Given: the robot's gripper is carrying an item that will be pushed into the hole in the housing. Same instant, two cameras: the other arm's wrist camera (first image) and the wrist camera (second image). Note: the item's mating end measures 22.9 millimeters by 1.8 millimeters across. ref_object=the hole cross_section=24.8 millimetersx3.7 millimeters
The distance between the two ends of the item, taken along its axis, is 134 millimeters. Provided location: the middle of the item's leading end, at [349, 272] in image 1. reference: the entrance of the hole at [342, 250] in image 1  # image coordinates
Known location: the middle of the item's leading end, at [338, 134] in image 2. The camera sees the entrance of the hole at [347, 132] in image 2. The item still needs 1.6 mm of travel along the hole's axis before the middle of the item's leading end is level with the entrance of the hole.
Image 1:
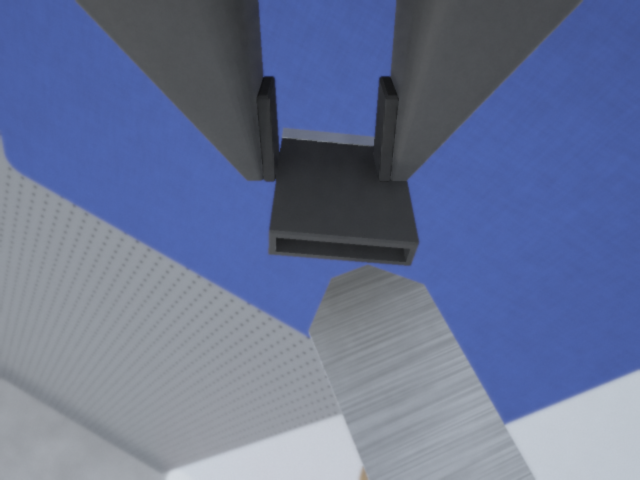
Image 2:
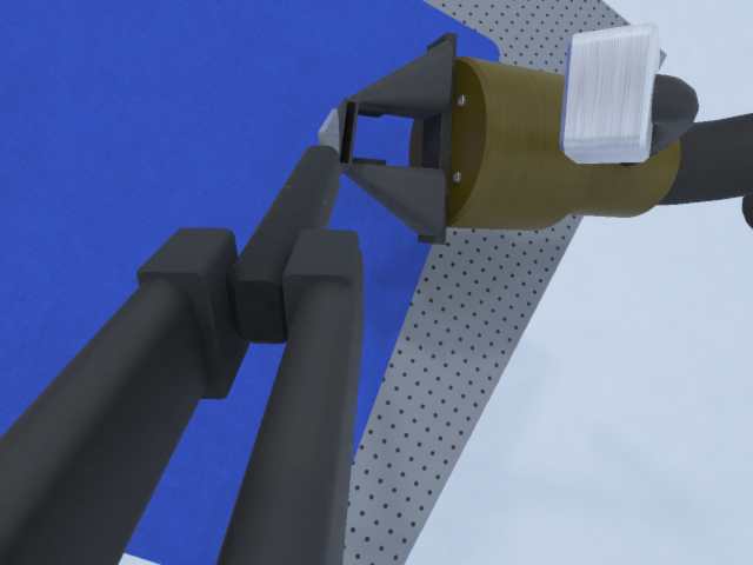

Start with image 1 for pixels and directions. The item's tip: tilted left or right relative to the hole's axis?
Left

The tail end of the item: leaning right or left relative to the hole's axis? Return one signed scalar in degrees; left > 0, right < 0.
-22

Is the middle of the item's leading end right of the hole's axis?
Yes

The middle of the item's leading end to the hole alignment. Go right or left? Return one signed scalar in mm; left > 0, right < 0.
+1

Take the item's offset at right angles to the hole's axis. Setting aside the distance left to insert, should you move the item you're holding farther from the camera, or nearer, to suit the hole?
Nearer

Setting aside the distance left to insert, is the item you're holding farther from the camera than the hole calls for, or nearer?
Farther

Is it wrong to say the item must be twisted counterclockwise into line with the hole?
Yes

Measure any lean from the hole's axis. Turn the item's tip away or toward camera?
away

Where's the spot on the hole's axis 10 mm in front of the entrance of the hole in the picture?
[343, 292]

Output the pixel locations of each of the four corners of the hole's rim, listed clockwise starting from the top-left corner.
[276, 237], [410, 248], [405, 262], [275, 251]

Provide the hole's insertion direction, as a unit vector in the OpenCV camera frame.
[0.01, -0.71, 0.70]

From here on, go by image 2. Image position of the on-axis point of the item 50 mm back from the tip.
[322, 169]

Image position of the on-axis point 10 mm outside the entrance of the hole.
[352, 127]

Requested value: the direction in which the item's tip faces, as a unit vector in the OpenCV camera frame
[0.03, -0.49, 0.87]

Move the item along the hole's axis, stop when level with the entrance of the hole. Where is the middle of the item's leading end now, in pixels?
[337, 135]

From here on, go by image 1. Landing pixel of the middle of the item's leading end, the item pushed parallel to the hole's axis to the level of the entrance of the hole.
[349, 265]

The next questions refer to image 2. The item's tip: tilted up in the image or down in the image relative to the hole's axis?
Up

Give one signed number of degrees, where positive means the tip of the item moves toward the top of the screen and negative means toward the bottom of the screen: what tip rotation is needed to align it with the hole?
-22
